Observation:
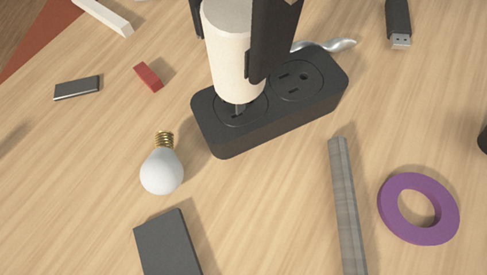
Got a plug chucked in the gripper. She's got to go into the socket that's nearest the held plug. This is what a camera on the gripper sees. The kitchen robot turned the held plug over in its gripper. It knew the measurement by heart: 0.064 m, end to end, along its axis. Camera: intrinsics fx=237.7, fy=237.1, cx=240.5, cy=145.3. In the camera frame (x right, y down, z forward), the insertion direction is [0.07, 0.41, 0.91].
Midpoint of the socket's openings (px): (240, 103)
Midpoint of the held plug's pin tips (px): (239, 99)
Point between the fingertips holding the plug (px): (240, 44)
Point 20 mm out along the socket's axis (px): (237, 82)
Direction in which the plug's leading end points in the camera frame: [0.00, 0.32, 0.95]
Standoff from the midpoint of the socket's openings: 4.0 mm
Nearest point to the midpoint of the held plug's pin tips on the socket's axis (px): (239, 99)
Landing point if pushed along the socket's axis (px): (240, 103)
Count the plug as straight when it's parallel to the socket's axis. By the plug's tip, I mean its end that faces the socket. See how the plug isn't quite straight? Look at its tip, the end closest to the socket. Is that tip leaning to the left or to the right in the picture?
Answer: Left
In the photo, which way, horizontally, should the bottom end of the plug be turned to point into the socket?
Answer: Right
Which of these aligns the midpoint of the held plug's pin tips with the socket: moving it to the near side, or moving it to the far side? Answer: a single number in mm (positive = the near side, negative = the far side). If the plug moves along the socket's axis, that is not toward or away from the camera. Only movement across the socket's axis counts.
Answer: 0.1
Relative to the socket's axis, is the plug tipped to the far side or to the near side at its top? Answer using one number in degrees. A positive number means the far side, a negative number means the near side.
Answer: -6.3
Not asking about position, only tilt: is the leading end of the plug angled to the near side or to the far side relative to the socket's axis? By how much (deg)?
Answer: Far side, 6.3°
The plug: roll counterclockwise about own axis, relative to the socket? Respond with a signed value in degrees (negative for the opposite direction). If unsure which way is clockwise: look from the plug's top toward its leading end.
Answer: 17.8
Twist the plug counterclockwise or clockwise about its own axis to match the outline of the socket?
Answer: Clockwise
